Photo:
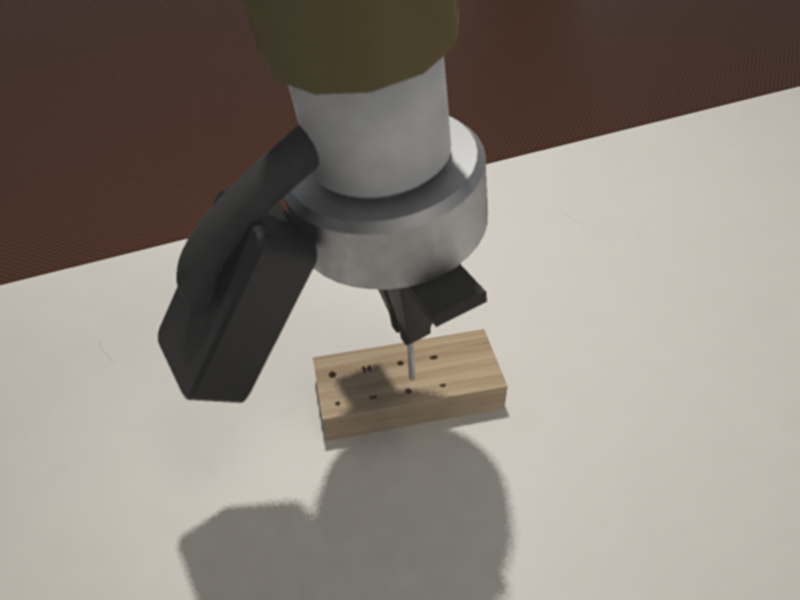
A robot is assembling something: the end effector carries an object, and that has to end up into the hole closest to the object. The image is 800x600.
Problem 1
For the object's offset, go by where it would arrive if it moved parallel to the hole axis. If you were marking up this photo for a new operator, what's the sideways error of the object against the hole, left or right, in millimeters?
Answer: Right, 2.0 mm
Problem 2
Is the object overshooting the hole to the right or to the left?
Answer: right
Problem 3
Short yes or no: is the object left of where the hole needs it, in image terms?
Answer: No
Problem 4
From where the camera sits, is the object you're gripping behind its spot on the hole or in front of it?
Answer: Behind
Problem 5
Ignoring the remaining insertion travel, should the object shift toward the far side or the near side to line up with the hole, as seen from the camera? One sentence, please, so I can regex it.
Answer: It should shift toward the near side.
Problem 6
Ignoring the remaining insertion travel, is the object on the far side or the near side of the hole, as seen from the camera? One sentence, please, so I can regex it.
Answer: It is on the far side.
